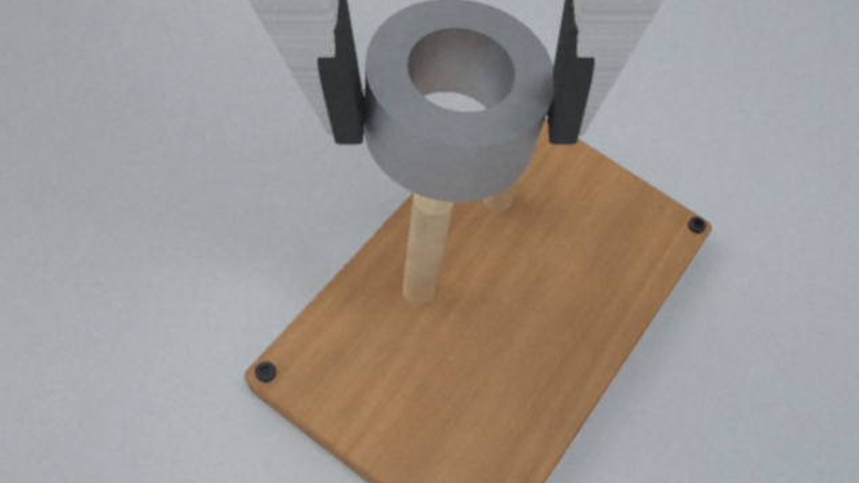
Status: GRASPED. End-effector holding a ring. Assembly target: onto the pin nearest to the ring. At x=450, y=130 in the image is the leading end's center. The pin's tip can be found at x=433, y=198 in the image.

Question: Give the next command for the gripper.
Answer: It's lined up and straight, so guide it straight on.
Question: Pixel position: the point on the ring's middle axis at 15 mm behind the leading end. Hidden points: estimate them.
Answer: x=458, y=85
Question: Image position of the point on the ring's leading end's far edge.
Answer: x=460, y=66
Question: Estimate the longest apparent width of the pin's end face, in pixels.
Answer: 40
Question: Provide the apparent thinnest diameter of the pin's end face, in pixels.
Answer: 34
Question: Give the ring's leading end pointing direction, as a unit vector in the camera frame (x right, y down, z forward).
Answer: [-0.13, 0.43, 0.89]
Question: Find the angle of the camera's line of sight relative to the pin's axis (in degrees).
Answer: 33
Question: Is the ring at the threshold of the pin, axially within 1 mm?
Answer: no
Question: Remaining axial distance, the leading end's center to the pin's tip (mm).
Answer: 29.1 mm
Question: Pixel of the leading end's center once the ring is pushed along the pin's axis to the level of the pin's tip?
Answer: x=438, y=199
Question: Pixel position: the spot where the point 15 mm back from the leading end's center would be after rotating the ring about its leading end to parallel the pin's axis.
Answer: x=457, y=85
